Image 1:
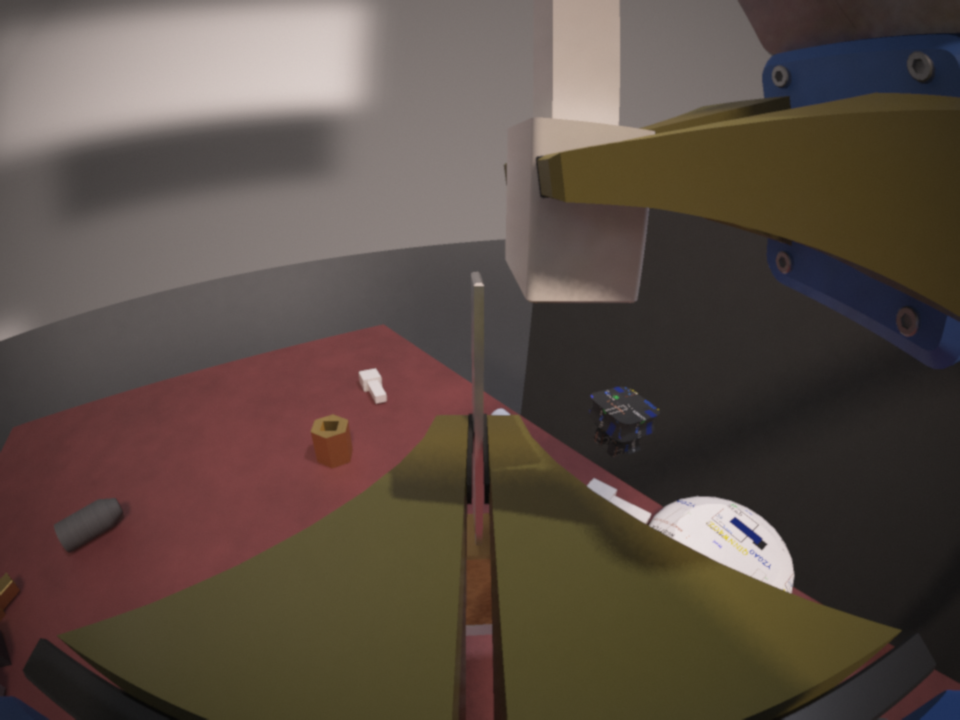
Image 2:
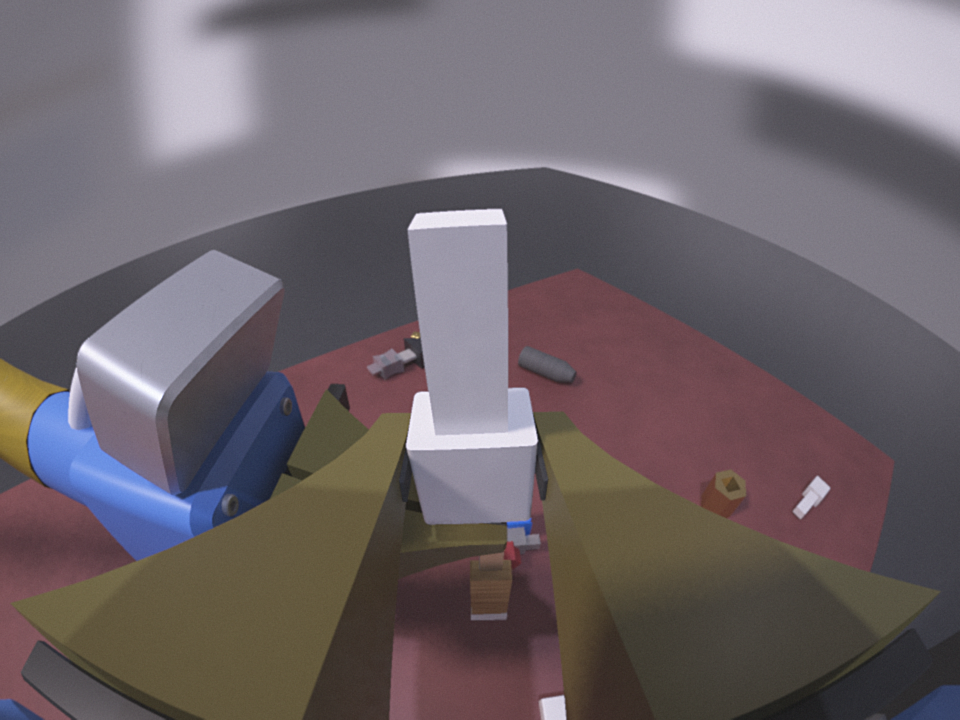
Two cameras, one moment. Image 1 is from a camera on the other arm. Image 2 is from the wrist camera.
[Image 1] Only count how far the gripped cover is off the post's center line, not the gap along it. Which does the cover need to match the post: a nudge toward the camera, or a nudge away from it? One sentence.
It needs a nudge away from the camera.
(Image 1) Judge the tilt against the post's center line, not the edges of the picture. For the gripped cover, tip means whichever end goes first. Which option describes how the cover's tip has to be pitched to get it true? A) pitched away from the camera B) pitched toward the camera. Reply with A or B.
B
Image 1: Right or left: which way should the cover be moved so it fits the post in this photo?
left
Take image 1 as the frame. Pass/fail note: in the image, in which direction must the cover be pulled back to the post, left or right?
Left
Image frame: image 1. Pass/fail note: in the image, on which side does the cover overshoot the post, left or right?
Right
